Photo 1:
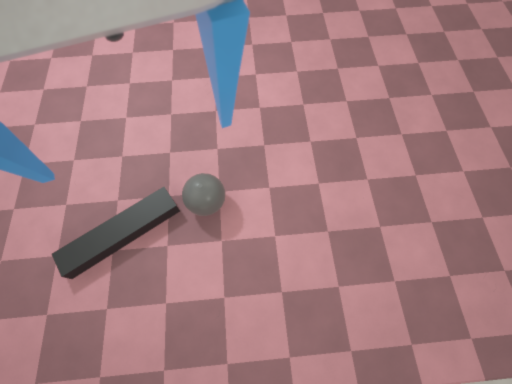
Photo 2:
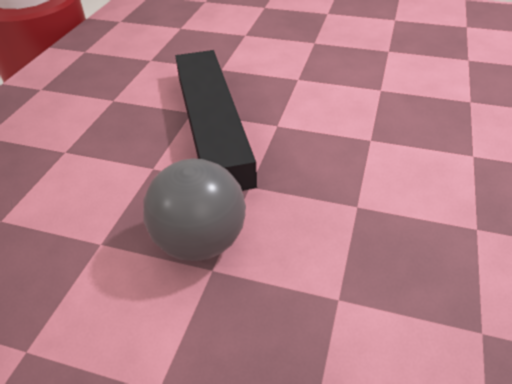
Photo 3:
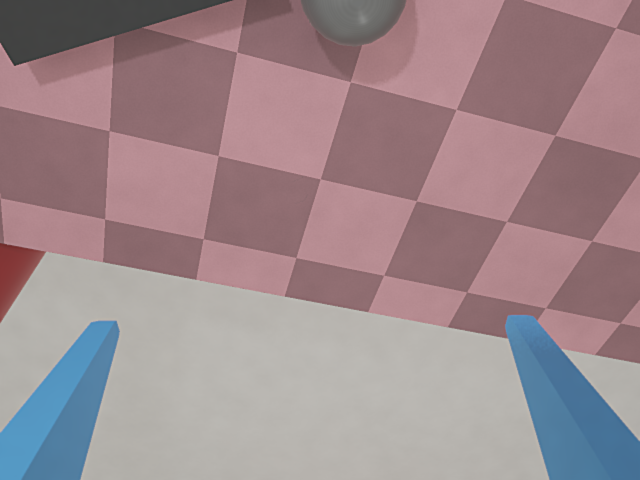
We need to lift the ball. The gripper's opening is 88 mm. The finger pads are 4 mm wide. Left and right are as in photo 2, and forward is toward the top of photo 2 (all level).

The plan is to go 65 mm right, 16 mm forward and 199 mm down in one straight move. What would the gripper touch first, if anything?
The ball
